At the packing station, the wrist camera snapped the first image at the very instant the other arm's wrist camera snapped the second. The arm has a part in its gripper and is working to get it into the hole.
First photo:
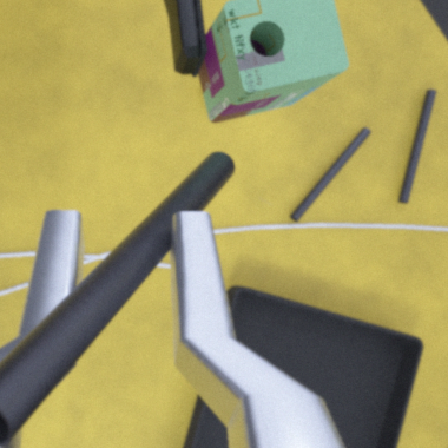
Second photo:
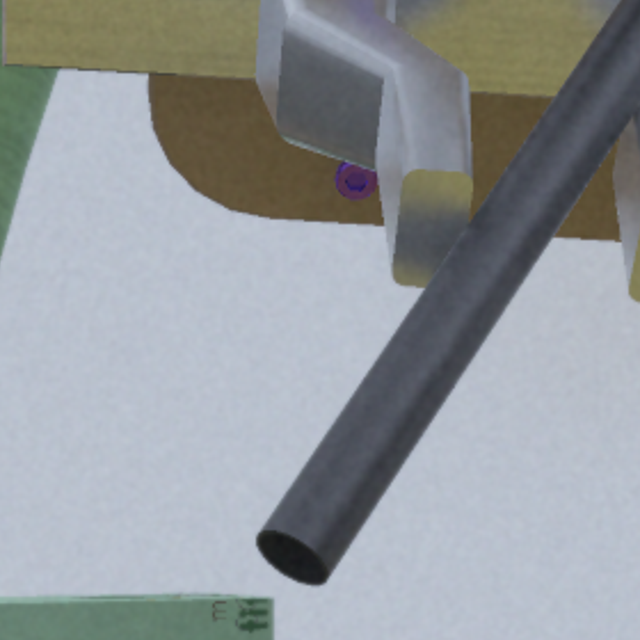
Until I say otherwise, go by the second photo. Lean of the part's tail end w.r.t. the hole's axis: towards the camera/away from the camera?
away

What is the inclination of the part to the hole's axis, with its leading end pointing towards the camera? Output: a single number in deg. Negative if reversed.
31

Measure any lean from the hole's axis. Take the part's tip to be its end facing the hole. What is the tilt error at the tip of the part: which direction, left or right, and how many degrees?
Left, 31°

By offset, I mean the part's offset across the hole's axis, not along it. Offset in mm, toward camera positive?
-29.7 mm

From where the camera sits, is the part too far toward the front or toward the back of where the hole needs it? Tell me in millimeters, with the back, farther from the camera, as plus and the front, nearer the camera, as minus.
+29.7 mm

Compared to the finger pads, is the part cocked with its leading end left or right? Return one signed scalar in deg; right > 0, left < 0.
-25

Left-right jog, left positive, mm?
12.6 mm

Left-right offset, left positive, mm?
-12.6 mm

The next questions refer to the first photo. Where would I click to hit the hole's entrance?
[267, 38]

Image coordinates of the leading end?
[219, 166]

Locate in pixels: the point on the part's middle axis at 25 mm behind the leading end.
[179, 210]

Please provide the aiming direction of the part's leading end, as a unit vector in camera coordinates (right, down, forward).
[0.44, -0.45, 0.78]

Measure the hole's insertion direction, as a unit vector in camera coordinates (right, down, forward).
[-0.08, 0.00, 1.00]

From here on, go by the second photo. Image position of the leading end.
[291, 558]

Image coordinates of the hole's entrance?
[129, 597]

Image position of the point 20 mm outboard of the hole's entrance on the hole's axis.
[125, 313]

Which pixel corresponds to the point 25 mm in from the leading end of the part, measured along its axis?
[432, 348]

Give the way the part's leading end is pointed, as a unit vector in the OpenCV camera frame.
[-0.54, 0.77, -0.34]

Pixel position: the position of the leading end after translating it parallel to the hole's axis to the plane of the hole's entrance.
[292, 587]

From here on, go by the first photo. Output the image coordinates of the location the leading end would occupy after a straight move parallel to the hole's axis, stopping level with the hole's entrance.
[216, 168]

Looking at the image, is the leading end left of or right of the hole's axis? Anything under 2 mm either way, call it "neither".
left

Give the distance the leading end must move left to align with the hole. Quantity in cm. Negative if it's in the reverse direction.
-1.19
